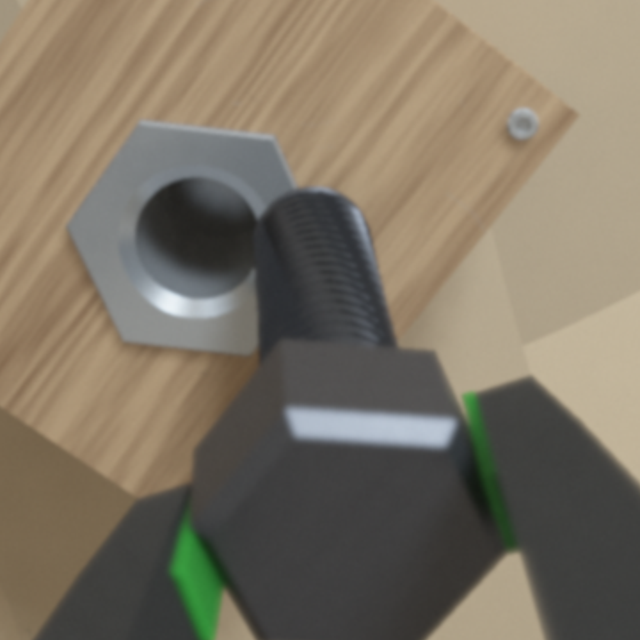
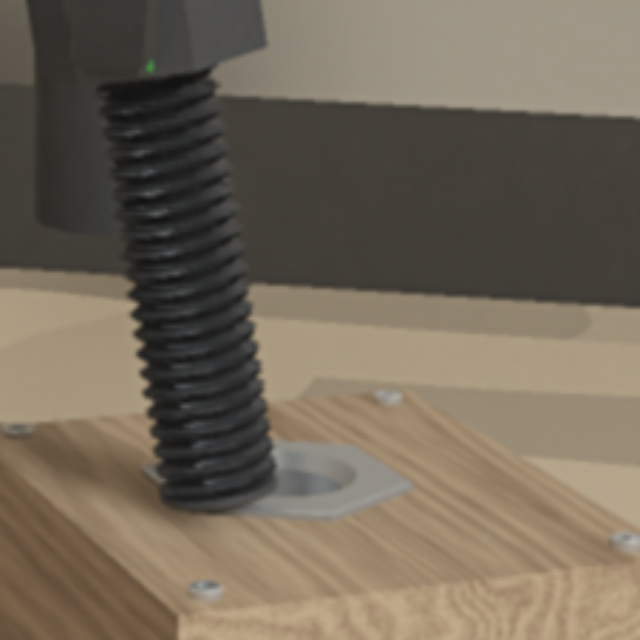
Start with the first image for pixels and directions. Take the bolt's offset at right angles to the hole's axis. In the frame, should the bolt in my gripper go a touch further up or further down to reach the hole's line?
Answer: down
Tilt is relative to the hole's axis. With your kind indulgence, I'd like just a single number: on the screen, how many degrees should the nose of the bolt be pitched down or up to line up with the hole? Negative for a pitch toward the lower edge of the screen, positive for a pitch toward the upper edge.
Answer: -8.8°
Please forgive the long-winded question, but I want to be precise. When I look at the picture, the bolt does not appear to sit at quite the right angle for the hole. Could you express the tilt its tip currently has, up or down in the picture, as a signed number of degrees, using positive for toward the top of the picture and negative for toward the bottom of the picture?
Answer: +8.8°
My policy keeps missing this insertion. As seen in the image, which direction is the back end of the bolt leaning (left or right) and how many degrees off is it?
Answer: Right, 4.0 degrees
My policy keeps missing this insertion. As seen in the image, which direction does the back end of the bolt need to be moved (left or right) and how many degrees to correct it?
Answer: Left, 4.0 degrees
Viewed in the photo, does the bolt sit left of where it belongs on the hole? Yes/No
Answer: No
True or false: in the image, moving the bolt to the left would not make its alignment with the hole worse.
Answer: True
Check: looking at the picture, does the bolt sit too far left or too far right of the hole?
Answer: Too far right
